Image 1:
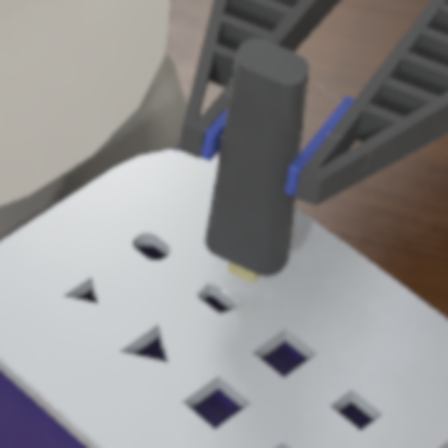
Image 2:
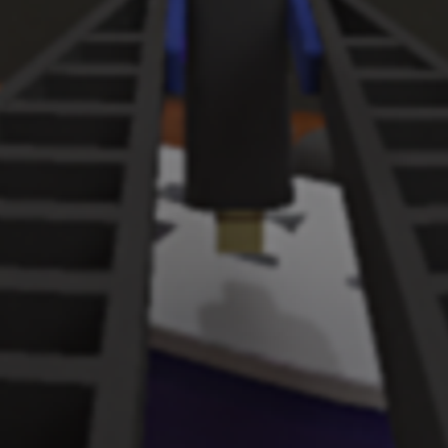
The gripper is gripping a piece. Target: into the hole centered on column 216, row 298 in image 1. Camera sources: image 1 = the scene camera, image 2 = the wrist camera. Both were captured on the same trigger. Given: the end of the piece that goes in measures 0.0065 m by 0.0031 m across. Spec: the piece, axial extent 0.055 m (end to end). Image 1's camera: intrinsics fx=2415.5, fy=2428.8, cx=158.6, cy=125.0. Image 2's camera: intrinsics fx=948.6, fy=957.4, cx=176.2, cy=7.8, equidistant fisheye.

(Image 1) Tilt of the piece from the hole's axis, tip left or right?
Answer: Left
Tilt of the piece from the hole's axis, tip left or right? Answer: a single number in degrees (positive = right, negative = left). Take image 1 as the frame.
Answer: -6
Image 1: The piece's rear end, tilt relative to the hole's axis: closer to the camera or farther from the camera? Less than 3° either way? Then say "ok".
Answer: Closer
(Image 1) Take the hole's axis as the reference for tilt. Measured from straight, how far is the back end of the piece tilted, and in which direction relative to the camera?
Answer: 7°, toward the camera
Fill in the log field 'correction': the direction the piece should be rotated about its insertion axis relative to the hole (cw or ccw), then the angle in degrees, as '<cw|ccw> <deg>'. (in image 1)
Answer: cw 21
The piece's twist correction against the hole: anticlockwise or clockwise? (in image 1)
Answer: The twist correction is clockwise.
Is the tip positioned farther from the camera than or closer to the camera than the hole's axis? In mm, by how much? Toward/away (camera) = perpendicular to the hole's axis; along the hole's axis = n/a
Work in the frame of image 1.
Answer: Farther, 3.3 mm
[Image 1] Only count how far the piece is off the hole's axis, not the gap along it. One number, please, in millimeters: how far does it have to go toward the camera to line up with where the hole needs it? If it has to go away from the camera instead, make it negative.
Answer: +3.3 mm
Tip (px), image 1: (243, 271)
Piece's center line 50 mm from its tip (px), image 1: (269, 81)
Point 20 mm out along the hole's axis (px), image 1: (213, 217)
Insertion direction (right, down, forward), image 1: [0.04, 0.72, 0.69]
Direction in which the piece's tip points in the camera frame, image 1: [-0.05, 0.64, 0.77]
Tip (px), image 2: (239, 249)
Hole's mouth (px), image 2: (254, 256)
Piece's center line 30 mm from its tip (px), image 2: (236, 26)
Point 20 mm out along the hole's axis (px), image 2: (274, 121)
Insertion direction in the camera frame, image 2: [-0.11, 0.98, 0.18]
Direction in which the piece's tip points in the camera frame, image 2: [0.03, 0.99, 0.12]
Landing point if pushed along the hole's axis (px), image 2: (236, 270)
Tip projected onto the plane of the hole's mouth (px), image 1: (244, 283)
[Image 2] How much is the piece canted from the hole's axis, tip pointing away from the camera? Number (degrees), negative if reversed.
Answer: -2
